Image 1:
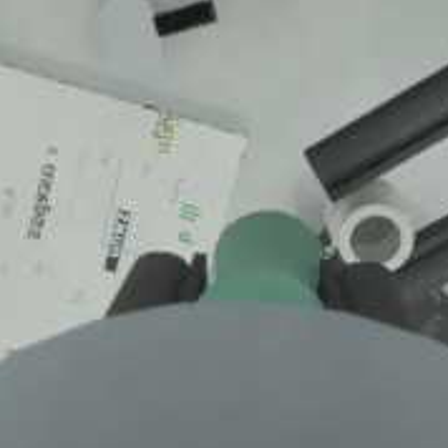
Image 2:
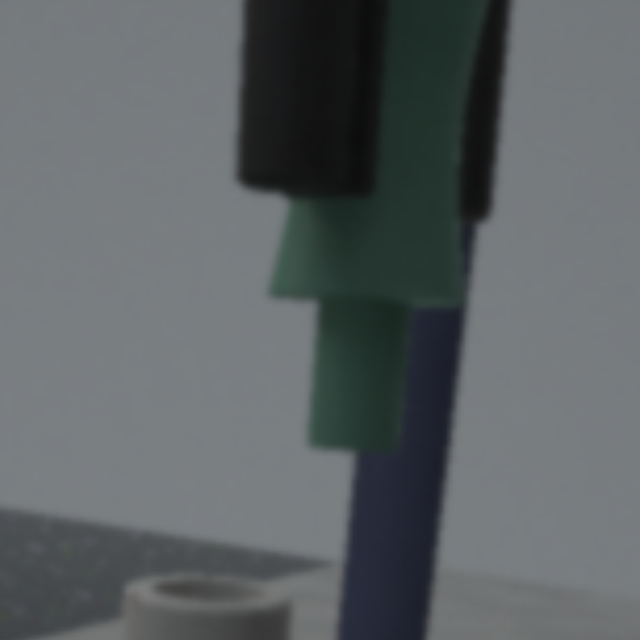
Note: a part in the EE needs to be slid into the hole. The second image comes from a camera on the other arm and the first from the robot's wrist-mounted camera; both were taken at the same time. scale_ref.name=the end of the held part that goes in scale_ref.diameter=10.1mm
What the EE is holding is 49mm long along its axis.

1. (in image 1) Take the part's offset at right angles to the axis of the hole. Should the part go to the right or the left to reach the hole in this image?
The right
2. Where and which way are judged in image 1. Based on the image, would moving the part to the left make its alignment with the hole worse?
Yes
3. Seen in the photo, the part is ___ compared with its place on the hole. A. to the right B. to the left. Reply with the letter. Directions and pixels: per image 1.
B
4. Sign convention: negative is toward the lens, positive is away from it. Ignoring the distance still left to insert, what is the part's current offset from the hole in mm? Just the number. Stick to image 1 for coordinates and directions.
-7.7
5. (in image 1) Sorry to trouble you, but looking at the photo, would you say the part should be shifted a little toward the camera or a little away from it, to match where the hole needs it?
away
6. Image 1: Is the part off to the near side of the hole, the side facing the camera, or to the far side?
near
